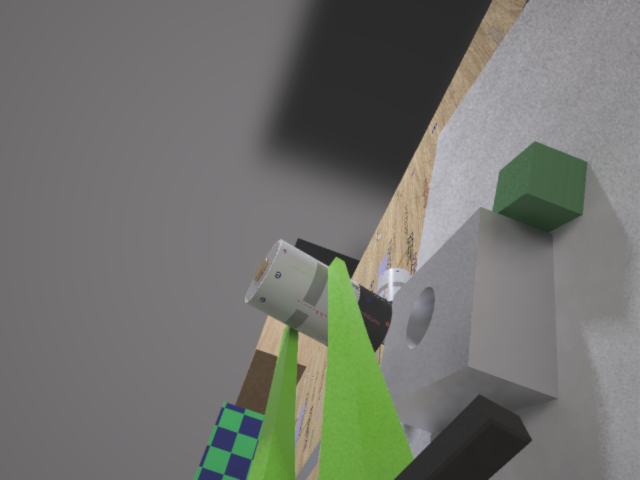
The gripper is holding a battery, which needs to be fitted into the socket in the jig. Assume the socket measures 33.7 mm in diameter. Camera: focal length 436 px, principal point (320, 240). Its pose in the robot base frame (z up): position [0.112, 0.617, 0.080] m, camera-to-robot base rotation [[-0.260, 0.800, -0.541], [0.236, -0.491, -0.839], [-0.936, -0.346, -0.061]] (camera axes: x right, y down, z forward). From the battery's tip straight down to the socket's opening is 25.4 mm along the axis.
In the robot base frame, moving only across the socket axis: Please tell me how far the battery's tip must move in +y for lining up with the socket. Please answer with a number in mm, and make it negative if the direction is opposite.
-7
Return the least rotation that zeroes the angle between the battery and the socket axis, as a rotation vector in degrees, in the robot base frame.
[13, 4, 0]
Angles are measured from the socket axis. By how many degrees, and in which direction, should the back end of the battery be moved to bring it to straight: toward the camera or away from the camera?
10°, away from the camera
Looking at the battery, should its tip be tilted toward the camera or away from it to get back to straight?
toward
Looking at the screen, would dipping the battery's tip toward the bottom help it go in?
No
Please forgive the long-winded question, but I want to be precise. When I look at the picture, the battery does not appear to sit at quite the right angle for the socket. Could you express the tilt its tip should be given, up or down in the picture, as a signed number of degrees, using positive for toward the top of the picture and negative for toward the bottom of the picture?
+9°
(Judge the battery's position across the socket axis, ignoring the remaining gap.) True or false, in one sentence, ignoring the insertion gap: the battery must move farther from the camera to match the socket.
True, it must move farther from the camera.
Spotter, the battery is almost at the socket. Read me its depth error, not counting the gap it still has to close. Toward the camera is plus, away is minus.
+15 mm
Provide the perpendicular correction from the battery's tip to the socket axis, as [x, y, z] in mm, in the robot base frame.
[-19.6, -6.9, 0.0]
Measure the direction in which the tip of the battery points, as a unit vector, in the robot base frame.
[0.06, -0.22, -0.97]
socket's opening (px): (419, 317)
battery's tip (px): (372, 330)
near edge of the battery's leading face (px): (385, 338)
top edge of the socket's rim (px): (429, 286)
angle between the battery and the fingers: 90 deg
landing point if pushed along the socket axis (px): (420, 348)
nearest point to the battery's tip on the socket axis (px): (374, 300)
